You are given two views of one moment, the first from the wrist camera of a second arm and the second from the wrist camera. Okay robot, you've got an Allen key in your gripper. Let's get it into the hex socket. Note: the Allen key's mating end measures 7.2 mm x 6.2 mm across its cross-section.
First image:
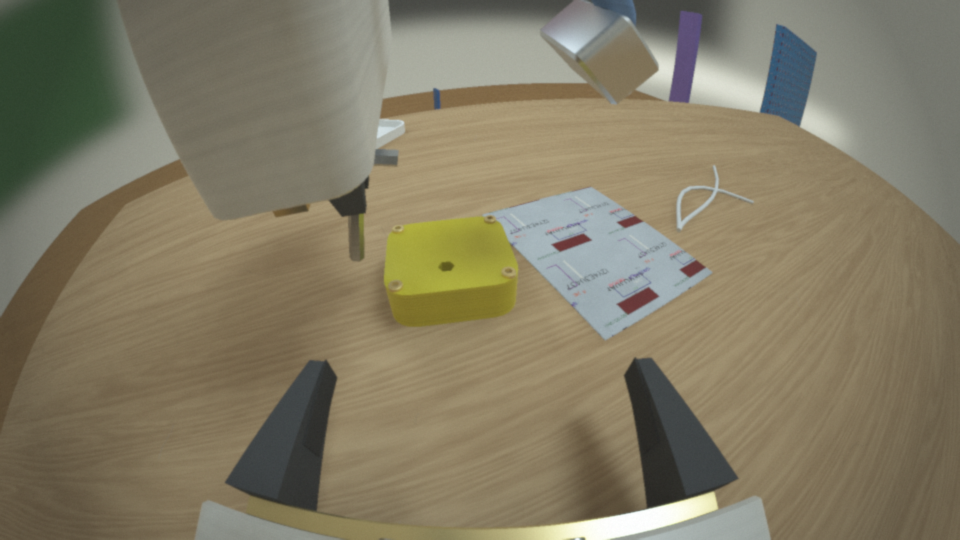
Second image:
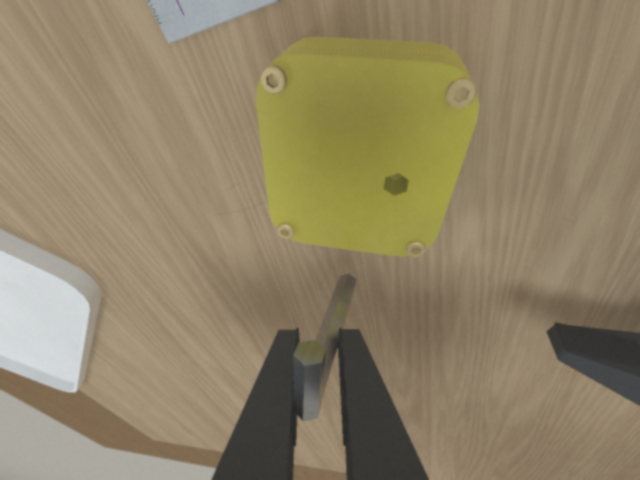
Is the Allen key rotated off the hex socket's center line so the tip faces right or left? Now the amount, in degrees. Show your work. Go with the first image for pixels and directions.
Tip at (357, 258)
20 mm back along its center line: (356, 219)
If it were straight, that would be at (346, 222)
The difference has a component of 9.1 px right
At about 2.26 px/mm, that's 9.1 / 2.26 = 4.0 mm
Its rear end leans asin(4.0 / 20) = 12° that way, so its tip points left
So: 12° left
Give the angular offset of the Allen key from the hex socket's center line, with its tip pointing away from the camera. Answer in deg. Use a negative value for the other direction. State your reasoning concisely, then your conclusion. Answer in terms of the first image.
If it were straight, the Allen key would be seen about 55° from end-on
It's seen about 58° from end-on
Its rear end leans 58 - 55 = 3° away from the camera, so its tip points towards the camera
So: -3
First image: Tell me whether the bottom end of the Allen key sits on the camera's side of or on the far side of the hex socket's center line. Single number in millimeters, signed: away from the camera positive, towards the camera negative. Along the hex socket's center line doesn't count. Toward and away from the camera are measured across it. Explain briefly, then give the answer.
The first image: tip at (357, 258), hex socket at (446, 266)
The second image: tip at (348, 280), hex socket at (396, 184)
Let g be the gap along the axis, d the offset away from the first image's camera, and s the offset to the right in the first image
s ≈ -38.9 mm
In the first image it looks 7.9 mm out along the axis: 0.77 g + 0.62 d + 0.1 s = 7.9
In the second image it looks -15.7 mm across the axis (right is positive): -1.0 d - 0.01 s = -15.7
Solving: g = 2.4 mm, d = 16.1 mm
So: 16.1
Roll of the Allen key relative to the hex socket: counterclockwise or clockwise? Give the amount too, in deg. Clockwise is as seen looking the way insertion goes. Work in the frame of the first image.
1° counterclockwise
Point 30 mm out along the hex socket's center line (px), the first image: (440, 206)
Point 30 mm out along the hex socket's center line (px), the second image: (393, 259)
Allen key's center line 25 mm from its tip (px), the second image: (331, 329)
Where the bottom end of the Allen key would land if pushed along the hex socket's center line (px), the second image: (348, 275)
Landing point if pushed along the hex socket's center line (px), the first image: (358, 262)
